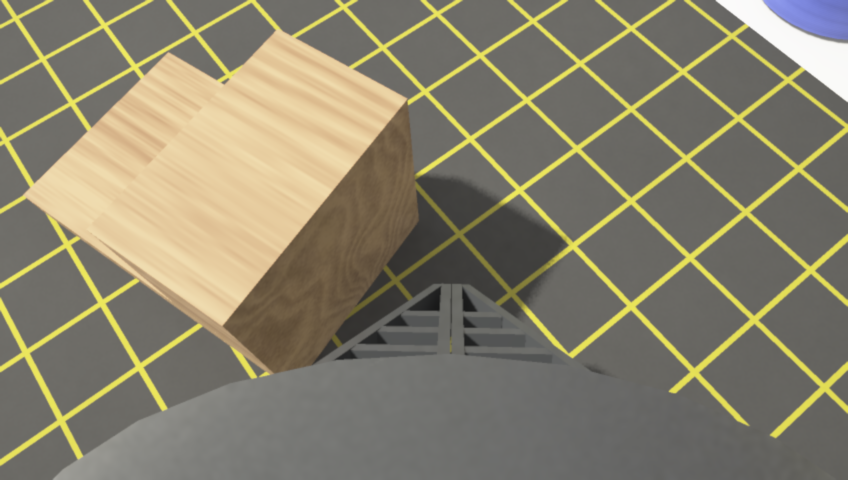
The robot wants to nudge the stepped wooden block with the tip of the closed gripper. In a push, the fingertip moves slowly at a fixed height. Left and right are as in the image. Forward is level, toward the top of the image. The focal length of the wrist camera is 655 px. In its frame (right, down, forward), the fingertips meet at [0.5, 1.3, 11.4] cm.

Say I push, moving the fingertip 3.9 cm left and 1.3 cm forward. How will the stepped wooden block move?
It slides, and turns clockwise by about 15° (seen from above).
